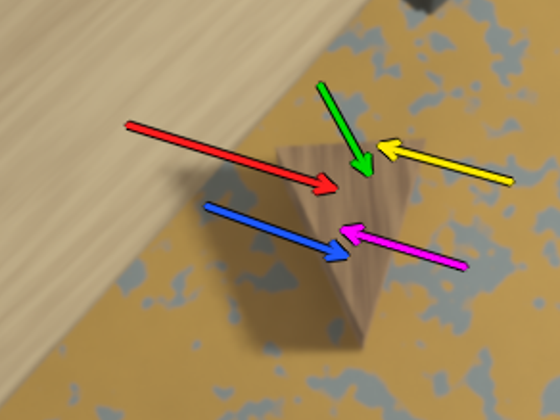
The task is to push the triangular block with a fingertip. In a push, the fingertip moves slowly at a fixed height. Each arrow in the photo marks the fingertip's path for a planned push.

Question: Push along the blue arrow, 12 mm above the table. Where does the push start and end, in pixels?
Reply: From (207, 206) to (344, 255)

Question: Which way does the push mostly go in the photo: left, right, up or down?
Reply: right

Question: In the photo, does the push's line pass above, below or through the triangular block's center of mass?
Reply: Below it

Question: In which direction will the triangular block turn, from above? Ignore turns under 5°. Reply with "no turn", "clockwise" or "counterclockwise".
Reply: counterclockwise
